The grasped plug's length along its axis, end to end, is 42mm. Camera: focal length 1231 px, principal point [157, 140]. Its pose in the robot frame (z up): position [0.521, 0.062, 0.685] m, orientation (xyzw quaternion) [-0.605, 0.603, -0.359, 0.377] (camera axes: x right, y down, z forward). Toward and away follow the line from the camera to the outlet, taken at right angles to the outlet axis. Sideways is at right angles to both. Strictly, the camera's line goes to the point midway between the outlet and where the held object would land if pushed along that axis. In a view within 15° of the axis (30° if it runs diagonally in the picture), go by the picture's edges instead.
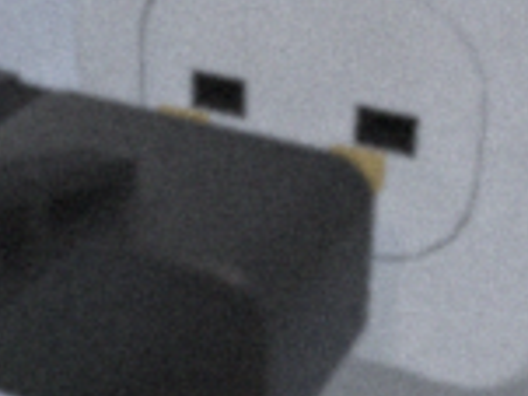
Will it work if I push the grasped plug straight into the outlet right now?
Yes. It's lined up and straight, so guide it straight in.
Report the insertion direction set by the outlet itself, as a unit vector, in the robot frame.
[0.87, -0.48, 0.00]
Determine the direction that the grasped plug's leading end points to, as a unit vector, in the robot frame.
[0.87, -0.48, 0.01]
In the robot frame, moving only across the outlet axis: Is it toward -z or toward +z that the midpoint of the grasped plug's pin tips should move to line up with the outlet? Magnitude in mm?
0.0 mm
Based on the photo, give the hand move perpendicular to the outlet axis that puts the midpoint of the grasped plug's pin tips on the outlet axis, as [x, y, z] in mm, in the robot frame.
[0.2, 0.3, 0.0]
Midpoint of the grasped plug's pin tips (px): [271, 141]
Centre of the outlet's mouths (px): [299, 112]
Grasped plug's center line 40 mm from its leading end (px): [83, 322]
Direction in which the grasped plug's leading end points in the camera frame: [0.50, -0.41, 0.76]
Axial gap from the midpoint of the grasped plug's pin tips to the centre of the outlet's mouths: 8.7 mm
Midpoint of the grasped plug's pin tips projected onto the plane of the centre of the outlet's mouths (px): [301, 112]
